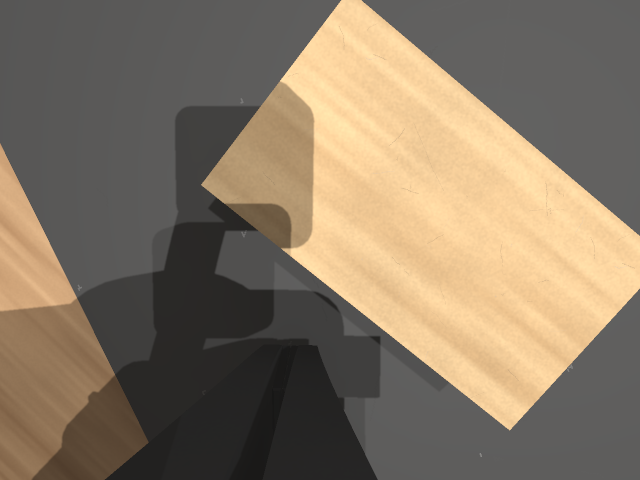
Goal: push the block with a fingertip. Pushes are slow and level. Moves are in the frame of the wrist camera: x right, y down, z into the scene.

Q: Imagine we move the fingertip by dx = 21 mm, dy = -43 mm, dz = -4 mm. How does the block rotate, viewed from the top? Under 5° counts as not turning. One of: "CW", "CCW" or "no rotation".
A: CW
